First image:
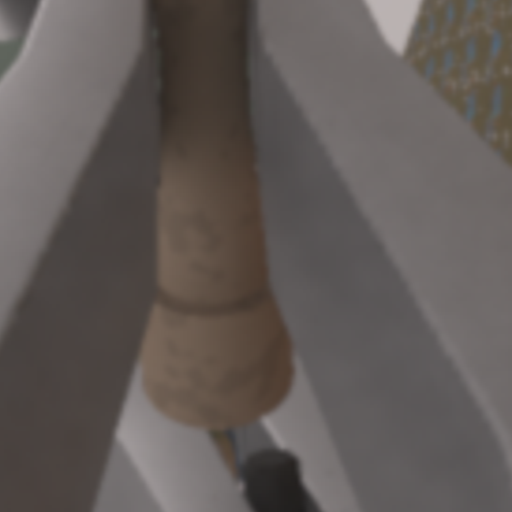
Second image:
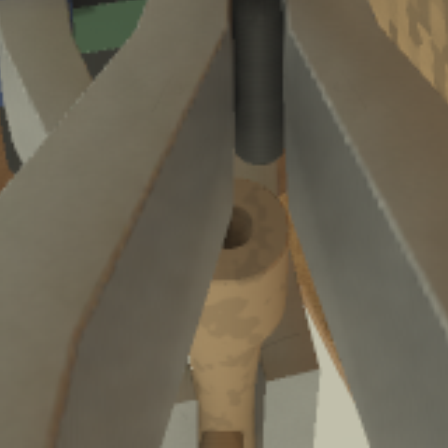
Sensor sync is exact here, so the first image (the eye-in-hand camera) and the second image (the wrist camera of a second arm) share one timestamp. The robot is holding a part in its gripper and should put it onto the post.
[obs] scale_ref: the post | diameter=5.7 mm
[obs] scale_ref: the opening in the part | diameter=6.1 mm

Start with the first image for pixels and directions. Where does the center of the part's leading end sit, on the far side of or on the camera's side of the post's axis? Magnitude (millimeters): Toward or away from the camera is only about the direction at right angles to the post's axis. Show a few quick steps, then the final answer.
Leading end at [218, 376], post at [269, 456]
Gap along the axis ≈ 7.7 mm
Pushed straight on, it lands at [227, 461]
Its miss has a component of 0.6 px away from the camera
Scale that way ≈ 3.83 px/mm
Offset = 0.6 / 3.83 = 0.2 mm
Final answer: Far side, 0.2 mm
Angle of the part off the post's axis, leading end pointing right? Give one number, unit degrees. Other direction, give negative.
-3
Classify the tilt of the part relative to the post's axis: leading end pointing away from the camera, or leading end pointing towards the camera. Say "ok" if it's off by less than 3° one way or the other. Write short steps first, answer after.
If it were straight, the part would be seen about 74° from end-on
It's seen about 51° from end-on
Its tail end leans 74 - 51 = 23° towards the camera, so its leading end points away from the camera
Final answer: Away
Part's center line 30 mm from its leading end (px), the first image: [205, 94]
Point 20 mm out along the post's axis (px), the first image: [245, 238]
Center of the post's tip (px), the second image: [259, 156]
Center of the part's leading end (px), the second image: [227, 226]
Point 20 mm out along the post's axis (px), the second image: [262, 322]
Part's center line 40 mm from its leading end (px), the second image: [222, 430]
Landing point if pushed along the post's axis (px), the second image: [225, 161]
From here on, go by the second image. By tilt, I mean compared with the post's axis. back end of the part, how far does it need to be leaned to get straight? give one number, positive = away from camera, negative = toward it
-23°
